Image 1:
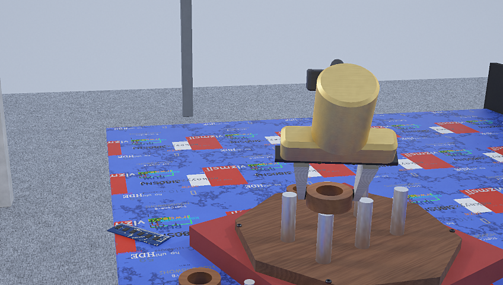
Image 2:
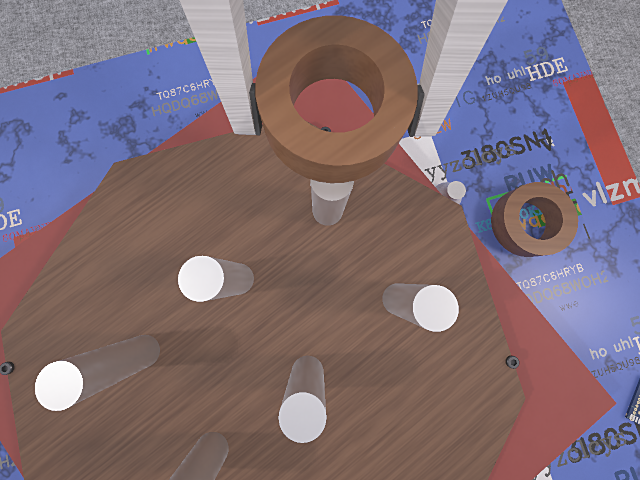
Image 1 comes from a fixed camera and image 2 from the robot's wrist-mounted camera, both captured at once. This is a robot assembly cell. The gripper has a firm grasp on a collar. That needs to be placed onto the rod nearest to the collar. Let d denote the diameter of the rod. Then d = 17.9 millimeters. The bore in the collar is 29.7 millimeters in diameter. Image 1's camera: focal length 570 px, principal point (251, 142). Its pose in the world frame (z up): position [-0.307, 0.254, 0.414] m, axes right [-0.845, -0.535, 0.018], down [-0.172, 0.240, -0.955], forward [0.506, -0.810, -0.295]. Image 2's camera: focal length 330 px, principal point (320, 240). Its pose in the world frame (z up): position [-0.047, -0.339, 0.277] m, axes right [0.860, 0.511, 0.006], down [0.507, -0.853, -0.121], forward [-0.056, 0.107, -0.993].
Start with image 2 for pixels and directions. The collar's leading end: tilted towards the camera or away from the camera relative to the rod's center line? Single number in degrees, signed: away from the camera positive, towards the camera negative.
-2
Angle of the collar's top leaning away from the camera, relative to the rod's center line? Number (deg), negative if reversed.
2
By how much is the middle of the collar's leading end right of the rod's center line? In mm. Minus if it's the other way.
-2.3
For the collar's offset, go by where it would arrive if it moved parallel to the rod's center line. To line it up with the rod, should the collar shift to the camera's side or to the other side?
the camera's side
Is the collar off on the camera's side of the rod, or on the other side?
the other side
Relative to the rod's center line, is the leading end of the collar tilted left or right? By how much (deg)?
1° left
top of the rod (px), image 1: (326, 212)
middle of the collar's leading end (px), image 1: (328, 204)
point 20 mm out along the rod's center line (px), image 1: (327, 196)
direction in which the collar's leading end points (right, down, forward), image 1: [0.00, 0.95, 0.32]
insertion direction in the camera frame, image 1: [-0.02, 0.96, 0.29]
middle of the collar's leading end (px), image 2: (333, 116)
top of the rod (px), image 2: (332, 179)
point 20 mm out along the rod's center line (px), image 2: (334, 161)
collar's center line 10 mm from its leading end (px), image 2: (335, 100)
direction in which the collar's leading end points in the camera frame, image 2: [-0.03, 0.15, 0.99]
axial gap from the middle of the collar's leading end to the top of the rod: 17.5 mm
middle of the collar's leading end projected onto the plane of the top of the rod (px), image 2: (331, 137)
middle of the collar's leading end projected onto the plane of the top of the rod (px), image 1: (328, 219)
